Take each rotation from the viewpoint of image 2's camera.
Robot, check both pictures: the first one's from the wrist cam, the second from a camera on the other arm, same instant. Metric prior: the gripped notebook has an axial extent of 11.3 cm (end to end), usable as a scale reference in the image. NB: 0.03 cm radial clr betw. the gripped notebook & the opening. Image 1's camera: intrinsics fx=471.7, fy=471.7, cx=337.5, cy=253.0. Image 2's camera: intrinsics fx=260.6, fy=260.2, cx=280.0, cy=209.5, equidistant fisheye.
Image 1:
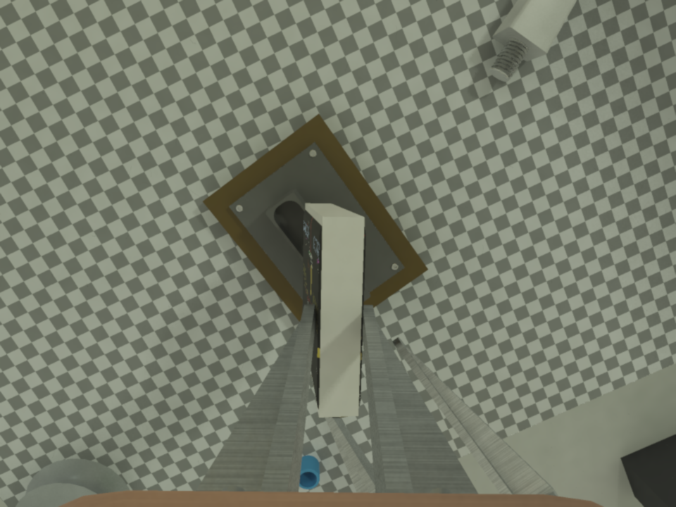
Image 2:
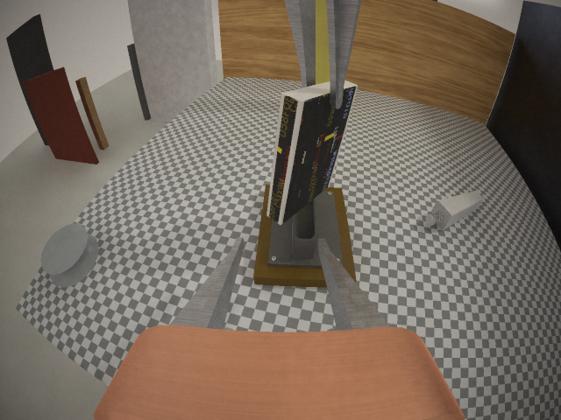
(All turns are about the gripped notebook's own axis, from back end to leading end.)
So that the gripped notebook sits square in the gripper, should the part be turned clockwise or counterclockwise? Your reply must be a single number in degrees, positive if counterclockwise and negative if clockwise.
1
